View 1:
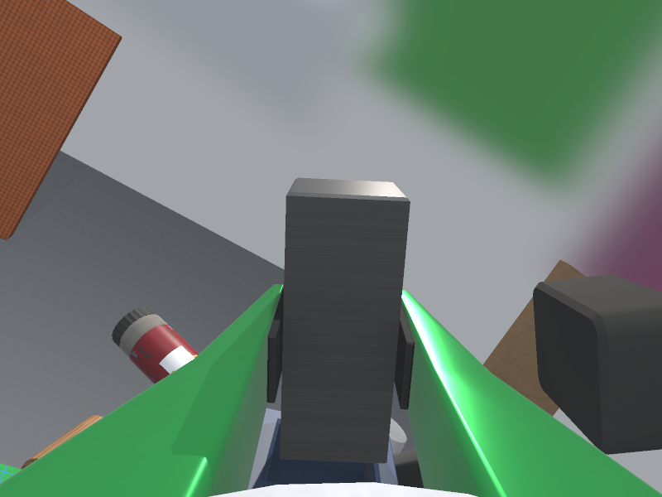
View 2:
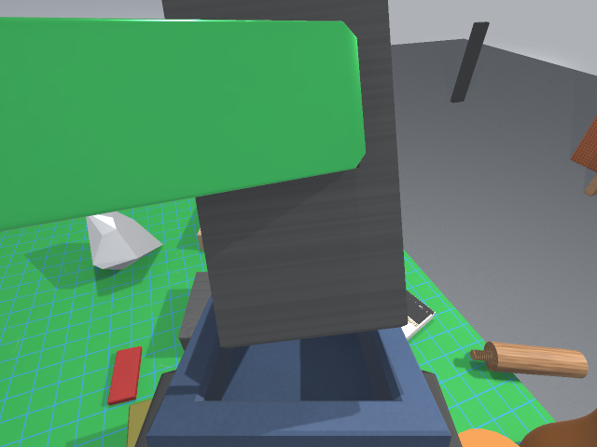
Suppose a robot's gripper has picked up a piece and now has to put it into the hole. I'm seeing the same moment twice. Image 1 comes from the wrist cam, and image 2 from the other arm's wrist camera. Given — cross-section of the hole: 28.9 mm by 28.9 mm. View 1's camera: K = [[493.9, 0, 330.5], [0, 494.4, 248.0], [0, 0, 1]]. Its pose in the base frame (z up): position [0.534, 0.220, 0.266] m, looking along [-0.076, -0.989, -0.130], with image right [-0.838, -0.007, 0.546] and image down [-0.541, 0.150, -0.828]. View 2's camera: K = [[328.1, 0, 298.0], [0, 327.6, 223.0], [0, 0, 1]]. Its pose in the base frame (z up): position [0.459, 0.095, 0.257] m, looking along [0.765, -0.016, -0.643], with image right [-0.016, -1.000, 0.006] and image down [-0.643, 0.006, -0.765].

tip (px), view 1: [333, 430]
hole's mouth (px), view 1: [324, 457]
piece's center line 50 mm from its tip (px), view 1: [342, 257]
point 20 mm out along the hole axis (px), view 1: [341, 391]
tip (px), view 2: [309, 302]
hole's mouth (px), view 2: [298, 333]
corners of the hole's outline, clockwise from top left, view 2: [236, 292], [360, 292], [394, 395], [202, 395]
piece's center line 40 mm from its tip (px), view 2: [282, 71]
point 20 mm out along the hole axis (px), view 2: [298, 237]
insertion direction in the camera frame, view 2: [0.00, 0.94, 0.34]
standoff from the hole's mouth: 7.4 mm
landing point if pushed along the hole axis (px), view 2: [308, 335]
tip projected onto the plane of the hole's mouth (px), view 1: [327, 454]
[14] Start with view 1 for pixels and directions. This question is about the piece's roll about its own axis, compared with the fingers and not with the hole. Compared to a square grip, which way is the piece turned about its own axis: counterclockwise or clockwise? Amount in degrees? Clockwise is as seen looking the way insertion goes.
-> counterclockwise, 1°
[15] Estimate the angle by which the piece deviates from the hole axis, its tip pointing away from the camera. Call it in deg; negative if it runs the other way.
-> 8
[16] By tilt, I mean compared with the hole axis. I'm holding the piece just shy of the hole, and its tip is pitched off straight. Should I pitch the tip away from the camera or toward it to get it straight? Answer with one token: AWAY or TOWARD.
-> TOWARD
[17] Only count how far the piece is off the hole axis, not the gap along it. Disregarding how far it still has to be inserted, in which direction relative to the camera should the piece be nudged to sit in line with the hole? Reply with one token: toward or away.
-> toward
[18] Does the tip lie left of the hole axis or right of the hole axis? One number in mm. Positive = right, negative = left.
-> 0.4
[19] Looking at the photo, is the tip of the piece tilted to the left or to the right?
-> To the right.
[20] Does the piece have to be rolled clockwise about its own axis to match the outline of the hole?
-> yes
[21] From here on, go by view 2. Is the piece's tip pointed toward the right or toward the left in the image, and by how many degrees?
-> Toward the right, 7°
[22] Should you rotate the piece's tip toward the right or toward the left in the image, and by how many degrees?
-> Toward the left, 7°
